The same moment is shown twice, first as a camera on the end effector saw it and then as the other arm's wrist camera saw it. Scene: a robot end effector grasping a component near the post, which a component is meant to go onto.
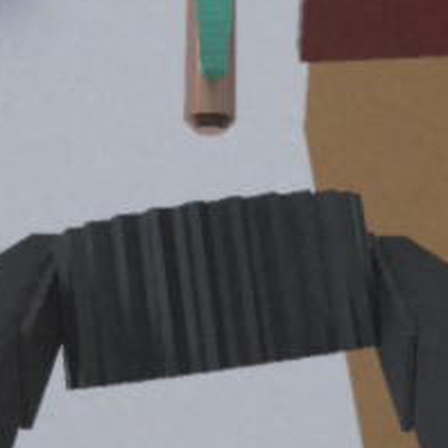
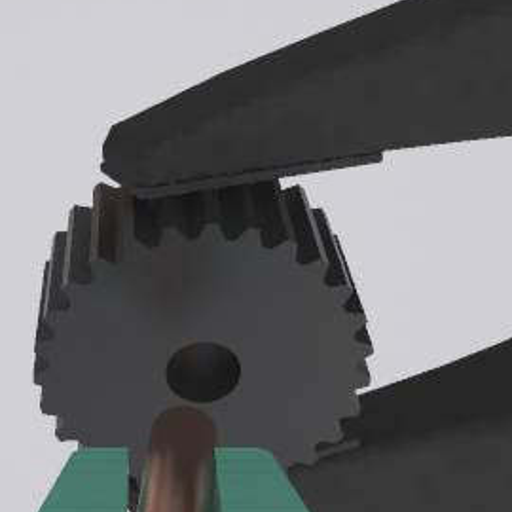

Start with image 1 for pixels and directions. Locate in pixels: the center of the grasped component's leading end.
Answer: [208, 219]

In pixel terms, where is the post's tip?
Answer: [209, 131]

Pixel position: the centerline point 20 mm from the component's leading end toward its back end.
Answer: [226, 360]

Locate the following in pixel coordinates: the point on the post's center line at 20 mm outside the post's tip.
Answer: [207, 263]

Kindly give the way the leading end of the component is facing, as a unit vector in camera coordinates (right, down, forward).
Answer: [-0.14, -0.96, 0.25]

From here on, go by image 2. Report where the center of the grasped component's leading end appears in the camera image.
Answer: [203, 372]

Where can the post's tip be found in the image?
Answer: [185, 427]

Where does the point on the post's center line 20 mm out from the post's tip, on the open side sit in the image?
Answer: [194, 351]

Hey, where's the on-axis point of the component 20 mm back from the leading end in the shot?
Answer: [194, 291]

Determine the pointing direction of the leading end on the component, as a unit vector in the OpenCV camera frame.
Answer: [0.02, 0.50, -0.87]

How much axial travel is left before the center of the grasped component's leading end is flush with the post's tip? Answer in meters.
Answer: 0.014 m

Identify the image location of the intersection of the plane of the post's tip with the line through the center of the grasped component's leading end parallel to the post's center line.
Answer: [197, 428]

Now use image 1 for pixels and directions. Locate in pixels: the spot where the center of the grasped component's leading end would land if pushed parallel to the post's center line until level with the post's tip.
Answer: [209, 128]

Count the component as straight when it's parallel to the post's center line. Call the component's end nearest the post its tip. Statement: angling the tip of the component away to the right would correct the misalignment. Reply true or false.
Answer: true

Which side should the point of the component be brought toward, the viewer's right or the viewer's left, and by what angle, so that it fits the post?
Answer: The viewer's right, 8°

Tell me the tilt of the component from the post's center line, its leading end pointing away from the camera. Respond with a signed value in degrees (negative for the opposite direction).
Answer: -6

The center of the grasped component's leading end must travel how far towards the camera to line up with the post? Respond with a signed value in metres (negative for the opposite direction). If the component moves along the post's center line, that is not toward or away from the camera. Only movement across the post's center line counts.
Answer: -0.002

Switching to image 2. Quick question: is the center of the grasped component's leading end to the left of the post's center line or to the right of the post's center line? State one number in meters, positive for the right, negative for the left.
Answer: +0.001

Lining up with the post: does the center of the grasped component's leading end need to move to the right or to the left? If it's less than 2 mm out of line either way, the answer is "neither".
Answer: neither
